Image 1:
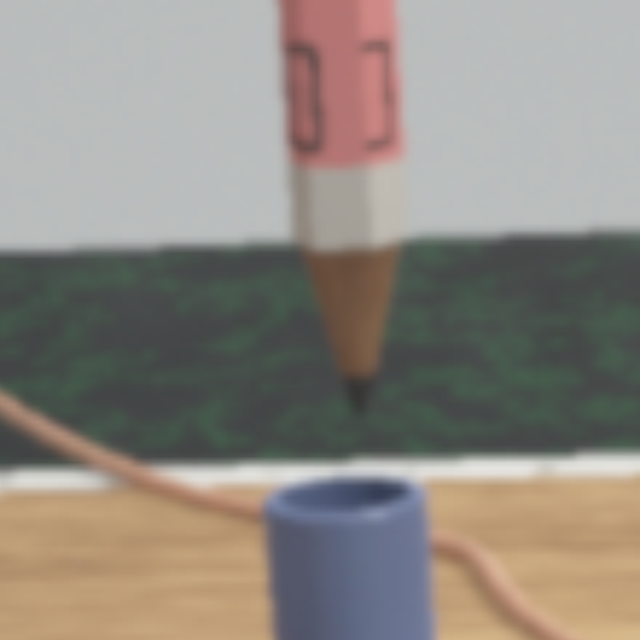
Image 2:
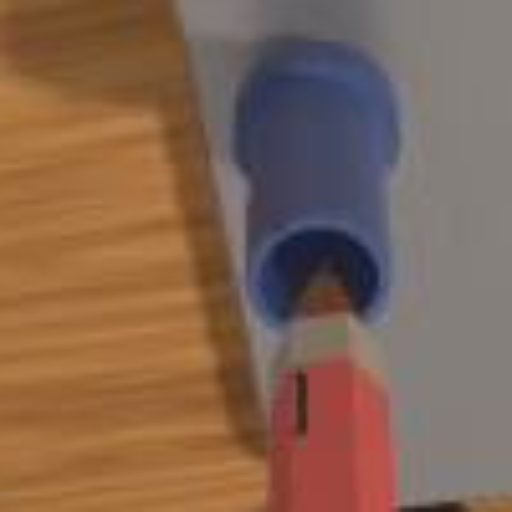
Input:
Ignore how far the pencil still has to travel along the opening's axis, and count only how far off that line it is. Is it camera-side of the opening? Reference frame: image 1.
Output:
No.
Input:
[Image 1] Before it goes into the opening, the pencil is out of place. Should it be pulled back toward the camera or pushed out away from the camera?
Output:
Pulled back
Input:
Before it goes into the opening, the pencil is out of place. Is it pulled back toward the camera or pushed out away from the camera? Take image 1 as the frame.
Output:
Pushed out
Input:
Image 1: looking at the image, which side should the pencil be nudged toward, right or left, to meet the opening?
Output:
left
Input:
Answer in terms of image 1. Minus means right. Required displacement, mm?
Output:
2.0 mm
